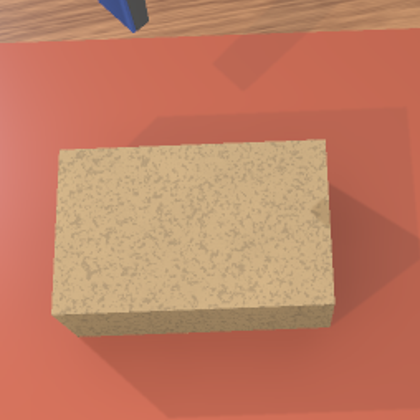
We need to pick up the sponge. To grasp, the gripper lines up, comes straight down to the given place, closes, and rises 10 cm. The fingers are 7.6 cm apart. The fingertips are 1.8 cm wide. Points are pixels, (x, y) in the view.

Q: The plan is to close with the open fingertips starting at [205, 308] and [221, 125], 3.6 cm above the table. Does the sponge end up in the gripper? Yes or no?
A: No
